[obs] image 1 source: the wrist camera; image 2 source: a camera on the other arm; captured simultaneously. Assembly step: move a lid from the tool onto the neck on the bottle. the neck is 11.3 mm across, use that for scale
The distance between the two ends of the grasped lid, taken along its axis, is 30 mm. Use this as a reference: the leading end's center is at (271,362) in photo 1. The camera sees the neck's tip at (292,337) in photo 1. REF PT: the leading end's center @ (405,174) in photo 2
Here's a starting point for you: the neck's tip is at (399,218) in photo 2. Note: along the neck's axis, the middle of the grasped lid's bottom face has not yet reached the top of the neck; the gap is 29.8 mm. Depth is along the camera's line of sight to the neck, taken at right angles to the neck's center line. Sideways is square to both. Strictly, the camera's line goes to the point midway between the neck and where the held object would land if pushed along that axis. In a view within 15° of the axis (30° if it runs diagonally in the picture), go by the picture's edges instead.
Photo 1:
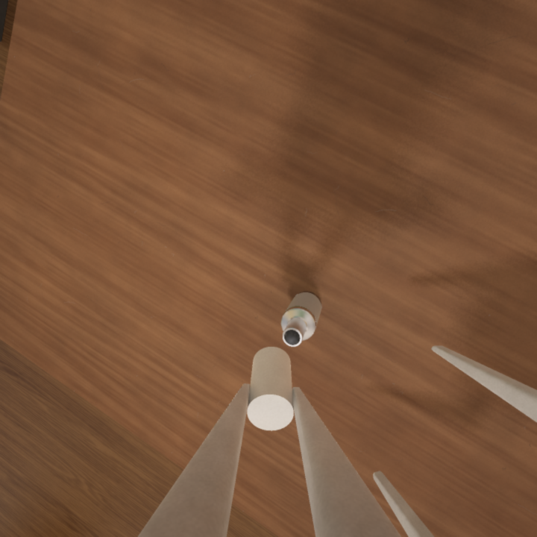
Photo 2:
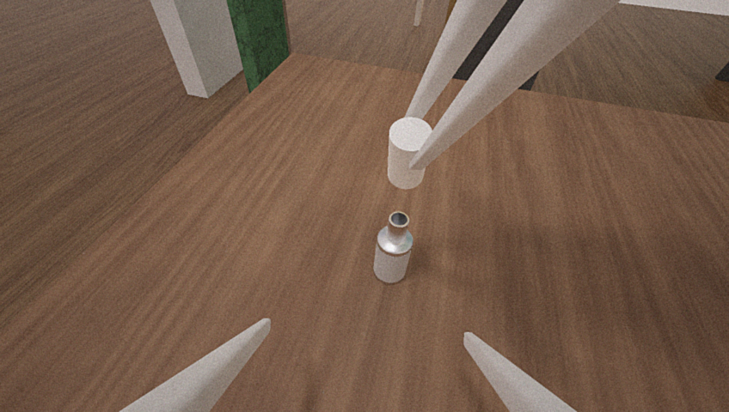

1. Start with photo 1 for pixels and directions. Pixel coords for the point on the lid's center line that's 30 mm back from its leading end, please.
(270,412)
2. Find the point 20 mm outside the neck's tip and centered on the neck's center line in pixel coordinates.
(284,354)
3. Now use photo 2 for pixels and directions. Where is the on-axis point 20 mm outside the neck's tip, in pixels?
(404,193)
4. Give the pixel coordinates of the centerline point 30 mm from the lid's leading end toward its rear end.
(410,133)
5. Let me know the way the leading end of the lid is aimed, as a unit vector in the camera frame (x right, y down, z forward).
[0.04, 0.45, 0.89]
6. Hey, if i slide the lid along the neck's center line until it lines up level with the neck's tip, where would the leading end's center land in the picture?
(398,213)
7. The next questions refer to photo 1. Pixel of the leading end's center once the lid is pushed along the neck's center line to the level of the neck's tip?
(285,335)
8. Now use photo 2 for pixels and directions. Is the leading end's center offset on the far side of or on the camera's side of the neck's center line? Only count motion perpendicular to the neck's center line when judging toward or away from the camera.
far side
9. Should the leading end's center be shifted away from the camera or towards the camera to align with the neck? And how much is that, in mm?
towards, 3.7 mm
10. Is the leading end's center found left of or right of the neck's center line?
left
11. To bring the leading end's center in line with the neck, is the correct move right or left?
right
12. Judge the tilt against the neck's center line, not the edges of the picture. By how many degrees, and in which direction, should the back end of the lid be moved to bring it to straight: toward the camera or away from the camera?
15.7°, away from the camera
